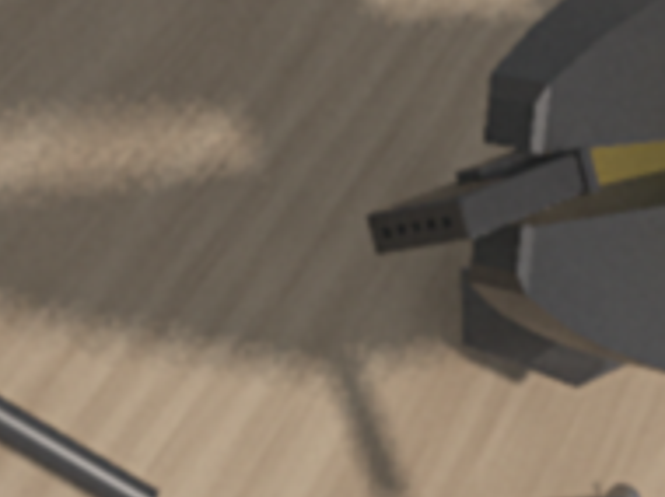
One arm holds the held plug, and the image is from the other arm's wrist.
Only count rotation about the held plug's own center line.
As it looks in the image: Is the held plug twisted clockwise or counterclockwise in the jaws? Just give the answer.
Counterclockwise
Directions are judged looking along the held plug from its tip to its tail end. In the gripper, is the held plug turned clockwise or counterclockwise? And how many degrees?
19° counterclockwise
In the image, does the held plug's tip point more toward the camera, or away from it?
Toward
